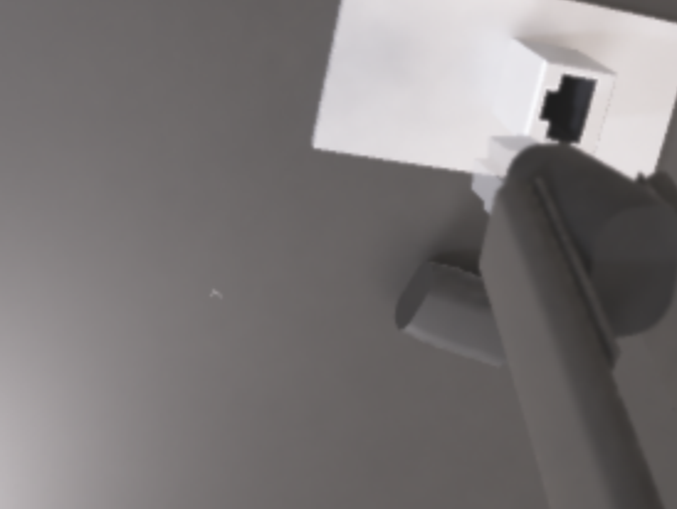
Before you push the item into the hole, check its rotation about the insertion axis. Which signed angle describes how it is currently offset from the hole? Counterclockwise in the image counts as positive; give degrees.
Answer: +10°
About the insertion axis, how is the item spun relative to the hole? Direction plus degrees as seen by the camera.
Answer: CCW 10°
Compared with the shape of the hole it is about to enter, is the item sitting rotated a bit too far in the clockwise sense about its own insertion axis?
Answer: No
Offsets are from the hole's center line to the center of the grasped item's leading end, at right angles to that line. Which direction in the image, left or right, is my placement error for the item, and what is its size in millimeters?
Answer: Left, 17.2 mm
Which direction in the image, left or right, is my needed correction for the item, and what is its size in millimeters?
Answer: Right, 17.2 mm
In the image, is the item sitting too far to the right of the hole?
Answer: No
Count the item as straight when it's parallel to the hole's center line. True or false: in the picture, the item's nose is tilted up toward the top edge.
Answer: False
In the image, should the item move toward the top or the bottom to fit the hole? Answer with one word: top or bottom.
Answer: top
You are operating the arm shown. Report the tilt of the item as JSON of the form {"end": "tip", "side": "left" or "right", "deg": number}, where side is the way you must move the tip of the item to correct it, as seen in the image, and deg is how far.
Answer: {"end": "tip", "side": "right", "deg": 3}
